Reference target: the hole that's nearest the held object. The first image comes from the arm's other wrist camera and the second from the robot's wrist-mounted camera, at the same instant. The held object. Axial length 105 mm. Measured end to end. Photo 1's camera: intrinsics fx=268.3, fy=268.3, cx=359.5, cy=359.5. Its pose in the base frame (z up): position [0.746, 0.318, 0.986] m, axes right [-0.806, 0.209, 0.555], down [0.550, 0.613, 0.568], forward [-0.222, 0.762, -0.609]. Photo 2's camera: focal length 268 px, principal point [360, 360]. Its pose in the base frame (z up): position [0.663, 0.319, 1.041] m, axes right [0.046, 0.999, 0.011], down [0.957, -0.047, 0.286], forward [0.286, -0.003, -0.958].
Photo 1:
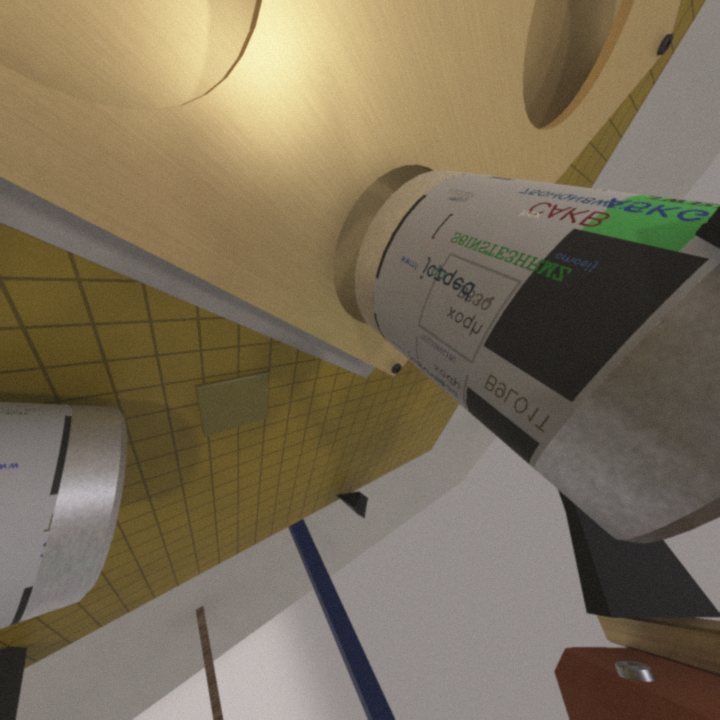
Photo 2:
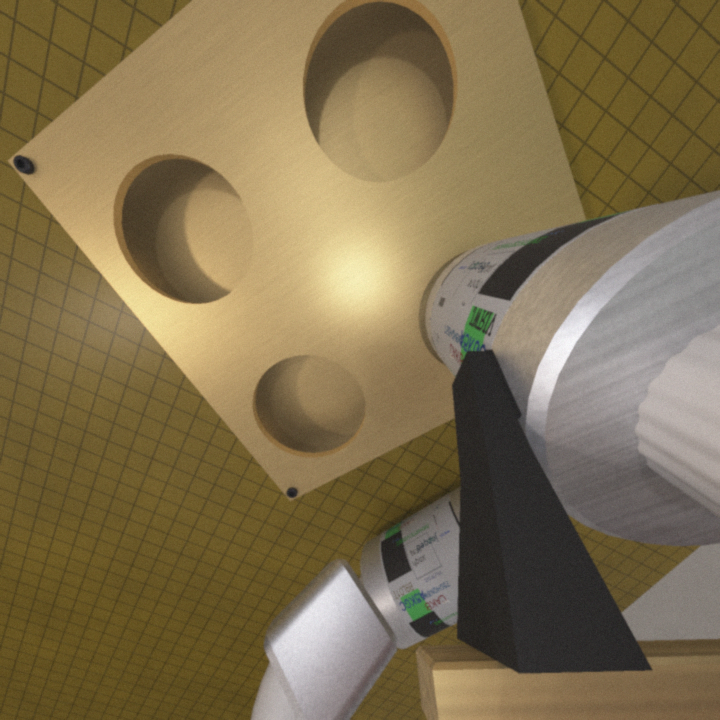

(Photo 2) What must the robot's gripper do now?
Tilt the held object's back end 3 deg toward the top of the picture and 2 deg to the far side, pivoting on its leading end. Shift the held object 2 mm toward the bottom of the picture. Then slide it straight in.
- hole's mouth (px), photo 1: [399, 257]
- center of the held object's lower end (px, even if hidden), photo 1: [419, 264]
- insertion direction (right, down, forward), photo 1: [-0.55, -0.57, 0.61]
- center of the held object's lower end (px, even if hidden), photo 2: [491, 313]
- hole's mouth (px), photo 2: [480, 313]
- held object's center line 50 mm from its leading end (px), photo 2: [560, 338]
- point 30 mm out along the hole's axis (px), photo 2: [512, 322]
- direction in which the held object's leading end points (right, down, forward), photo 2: [0.04, -0.32, 0.95]
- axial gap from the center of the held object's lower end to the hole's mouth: 11 mm
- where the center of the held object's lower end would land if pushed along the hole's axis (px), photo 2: [481, 310]
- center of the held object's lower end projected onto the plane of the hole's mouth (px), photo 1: [402, 256]
